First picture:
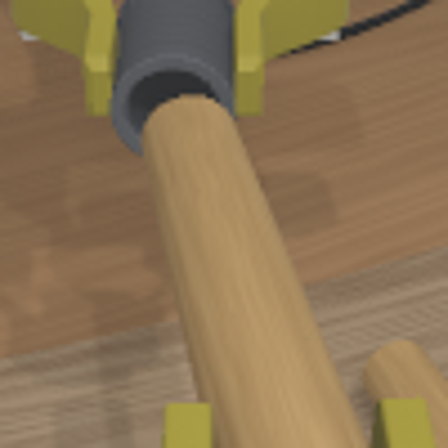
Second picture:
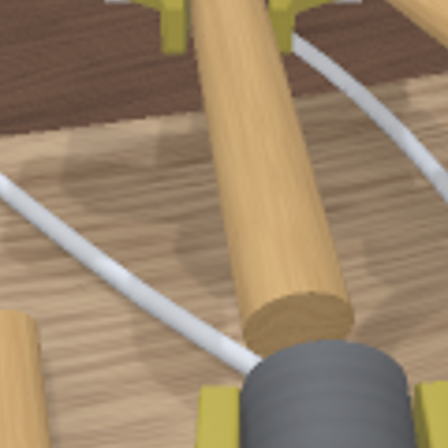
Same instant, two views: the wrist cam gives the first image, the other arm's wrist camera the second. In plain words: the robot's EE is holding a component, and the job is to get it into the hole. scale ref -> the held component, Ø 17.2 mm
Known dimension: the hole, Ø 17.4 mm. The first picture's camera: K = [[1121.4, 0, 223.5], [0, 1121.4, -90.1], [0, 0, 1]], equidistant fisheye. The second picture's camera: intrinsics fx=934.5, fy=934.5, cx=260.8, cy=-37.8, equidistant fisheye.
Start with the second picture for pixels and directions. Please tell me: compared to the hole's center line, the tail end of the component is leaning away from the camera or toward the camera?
toward
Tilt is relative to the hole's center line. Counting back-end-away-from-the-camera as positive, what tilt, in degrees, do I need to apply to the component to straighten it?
6 degrees
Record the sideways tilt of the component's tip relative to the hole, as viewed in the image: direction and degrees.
Right, 8°
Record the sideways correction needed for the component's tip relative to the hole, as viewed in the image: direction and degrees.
Left, 8°
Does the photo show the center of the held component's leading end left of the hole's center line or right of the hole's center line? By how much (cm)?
left, 0.3 cm
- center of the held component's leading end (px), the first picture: (189,139)
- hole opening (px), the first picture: (172,112)
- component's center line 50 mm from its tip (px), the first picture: (237,293)
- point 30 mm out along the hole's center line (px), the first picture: (167,202)
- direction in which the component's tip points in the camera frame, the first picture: [-0.16, -0.24, 0.96]
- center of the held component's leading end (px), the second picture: (299,328)
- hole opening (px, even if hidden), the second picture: (324,391)
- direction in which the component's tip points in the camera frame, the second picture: [0.15, 0.50, -0.85]
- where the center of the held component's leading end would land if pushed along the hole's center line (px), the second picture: (301,387)
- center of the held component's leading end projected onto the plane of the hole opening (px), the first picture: (190,107)
